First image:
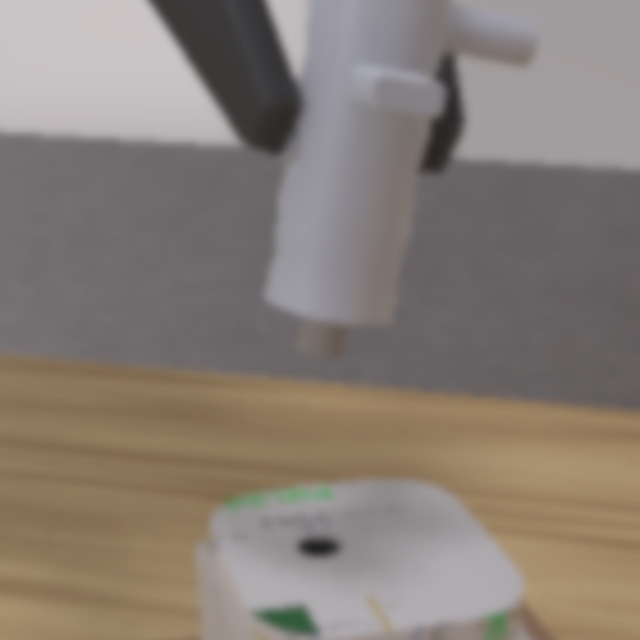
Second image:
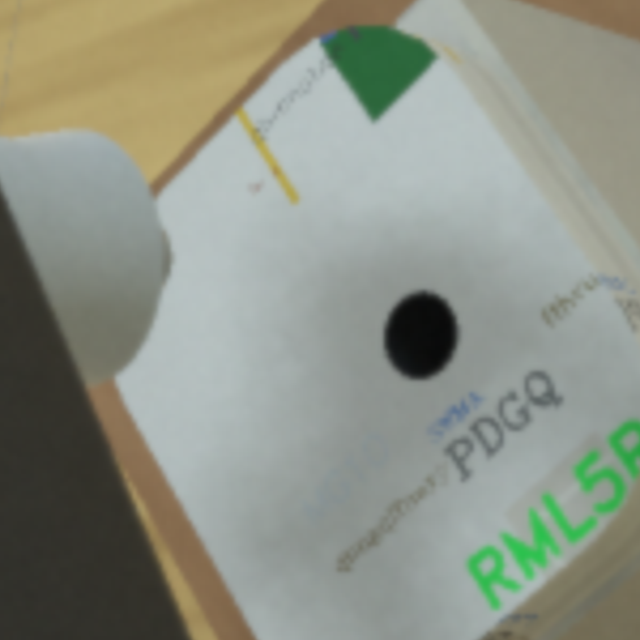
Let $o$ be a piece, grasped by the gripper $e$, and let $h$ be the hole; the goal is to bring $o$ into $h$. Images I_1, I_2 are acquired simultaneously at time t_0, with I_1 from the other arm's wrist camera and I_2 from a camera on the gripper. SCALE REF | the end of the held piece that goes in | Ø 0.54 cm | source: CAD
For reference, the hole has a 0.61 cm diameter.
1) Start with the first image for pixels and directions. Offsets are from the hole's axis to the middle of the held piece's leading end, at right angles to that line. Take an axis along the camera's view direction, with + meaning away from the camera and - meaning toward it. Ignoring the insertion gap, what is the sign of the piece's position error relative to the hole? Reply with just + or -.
-
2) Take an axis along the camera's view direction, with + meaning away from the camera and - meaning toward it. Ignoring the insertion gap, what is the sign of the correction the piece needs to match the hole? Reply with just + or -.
+
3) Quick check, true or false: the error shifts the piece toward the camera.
True
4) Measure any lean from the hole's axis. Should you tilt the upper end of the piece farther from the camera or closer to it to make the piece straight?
closer
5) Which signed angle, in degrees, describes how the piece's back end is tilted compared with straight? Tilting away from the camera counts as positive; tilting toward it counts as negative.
+4°
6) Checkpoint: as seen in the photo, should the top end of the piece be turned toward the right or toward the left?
left
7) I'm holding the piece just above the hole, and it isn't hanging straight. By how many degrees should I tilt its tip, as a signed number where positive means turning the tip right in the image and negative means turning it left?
10°
